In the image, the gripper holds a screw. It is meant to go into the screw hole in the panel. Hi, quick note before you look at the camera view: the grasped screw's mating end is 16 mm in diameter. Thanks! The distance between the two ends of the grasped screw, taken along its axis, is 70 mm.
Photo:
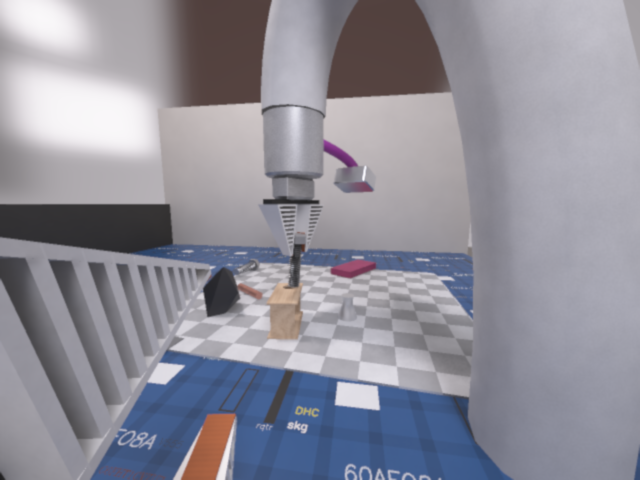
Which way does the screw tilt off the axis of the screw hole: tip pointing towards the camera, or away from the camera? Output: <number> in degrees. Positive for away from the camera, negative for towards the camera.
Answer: -0.1
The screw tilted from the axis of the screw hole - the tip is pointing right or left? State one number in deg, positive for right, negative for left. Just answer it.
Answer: -3.7
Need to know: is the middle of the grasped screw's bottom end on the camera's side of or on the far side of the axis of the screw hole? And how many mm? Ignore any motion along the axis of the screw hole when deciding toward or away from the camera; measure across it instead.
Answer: Can't tell exactly from this view: probably between 7 mm to the camera's side and 10 mm to the far side. I'd look again from closer, or from another side.
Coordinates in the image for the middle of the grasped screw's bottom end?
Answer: (293, 286)
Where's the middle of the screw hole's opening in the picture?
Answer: (289, 287)
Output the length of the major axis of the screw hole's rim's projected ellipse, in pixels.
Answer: 13 px
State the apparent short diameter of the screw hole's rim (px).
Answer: 4 px
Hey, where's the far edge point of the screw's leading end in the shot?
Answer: (293, 284)
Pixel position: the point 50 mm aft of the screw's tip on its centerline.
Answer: (295, 249)
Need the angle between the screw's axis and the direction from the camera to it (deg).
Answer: 71.7°
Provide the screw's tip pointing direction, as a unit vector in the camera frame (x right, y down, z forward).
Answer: [-0.07, 0.99, 0.13]
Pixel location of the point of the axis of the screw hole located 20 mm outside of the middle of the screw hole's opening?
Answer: (289, 272)
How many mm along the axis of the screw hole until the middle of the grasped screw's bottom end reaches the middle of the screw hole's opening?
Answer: 2 mm
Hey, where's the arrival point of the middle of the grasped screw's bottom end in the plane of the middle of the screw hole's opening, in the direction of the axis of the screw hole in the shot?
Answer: (293, 287)
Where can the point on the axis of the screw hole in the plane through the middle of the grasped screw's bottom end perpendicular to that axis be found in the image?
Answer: (289, 285)
